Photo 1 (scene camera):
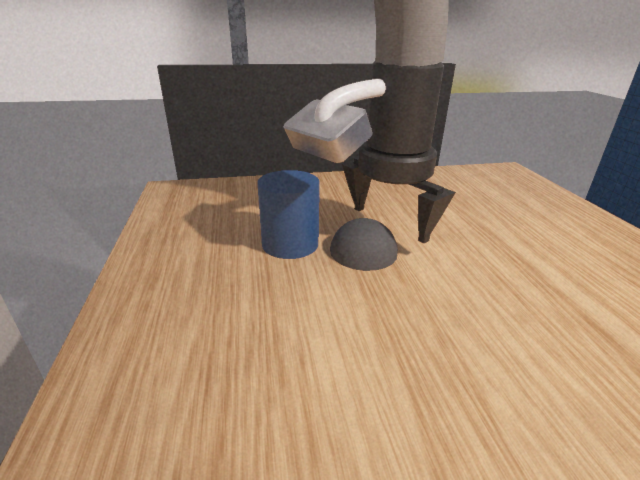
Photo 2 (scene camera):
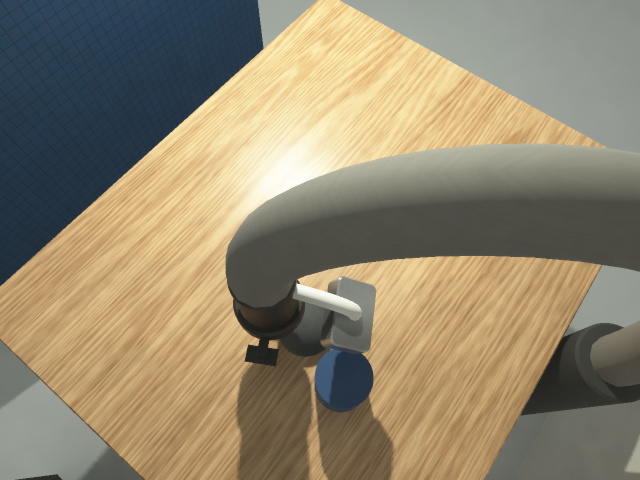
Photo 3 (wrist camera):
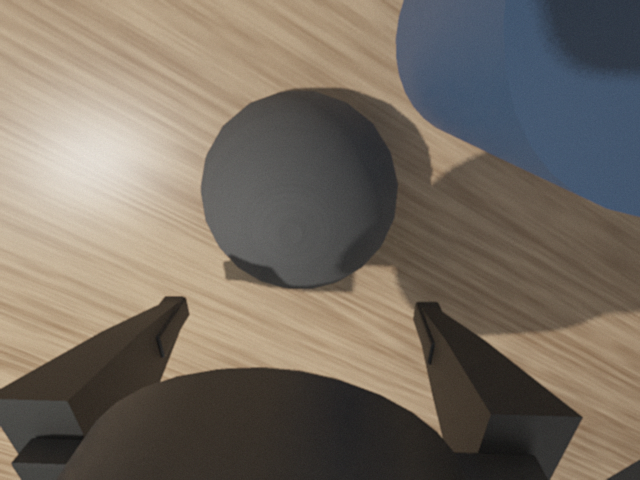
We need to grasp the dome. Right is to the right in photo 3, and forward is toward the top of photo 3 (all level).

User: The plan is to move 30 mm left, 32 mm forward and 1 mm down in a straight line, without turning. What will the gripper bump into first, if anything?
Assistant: The dome
